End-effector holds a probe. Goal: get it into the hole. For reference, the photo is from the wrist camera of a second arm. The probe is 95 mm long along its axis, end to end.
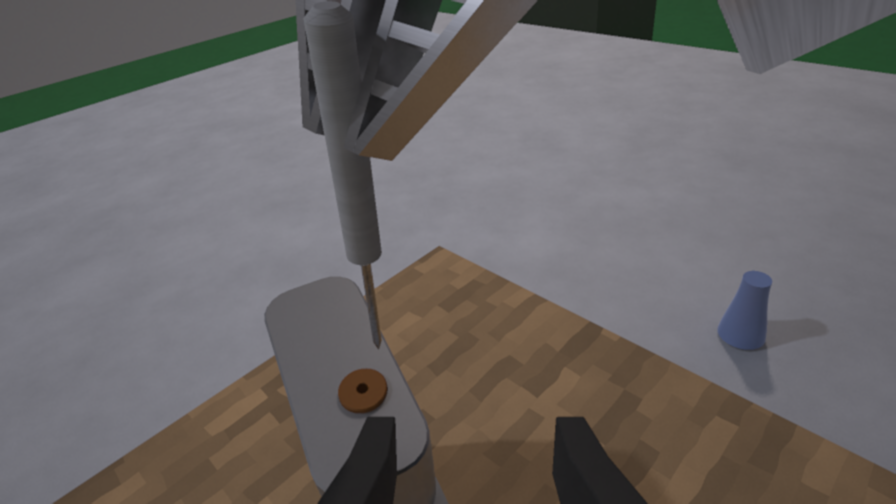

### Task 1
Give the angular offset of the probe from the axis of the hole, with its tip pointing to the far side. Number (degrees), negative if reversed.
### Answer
-1
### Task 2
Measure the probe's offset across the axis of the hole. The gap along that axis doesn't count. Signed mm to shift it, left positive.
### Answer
7 mm
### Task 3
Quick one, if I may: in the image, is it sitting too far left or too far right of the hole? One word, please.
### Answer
right
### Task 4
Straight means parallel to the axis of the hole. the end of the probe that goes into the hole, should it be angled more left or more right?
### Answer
right
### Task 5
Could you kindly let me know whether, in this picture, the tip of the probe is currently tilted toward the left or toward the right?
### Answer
The tip is tilted toward the left.
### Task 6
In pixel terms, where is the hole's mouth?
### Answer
(362,388)
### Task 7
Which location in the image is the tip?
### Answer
(378,349)
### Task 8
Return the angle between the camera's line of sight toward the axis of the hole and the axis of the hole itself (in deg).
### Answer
35
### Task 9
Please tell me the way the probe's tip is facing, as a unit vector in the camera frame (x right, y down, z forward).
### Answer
[0.01, 0.76, 0.65]
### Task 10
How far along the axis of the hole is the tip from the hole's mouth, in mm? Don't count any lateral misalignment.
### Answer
18 mm
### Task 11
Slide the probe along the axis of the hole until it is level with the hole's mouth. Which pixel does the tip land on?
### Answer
(385,384)
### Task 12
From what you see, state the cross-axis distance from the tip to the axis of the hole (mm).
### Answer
7
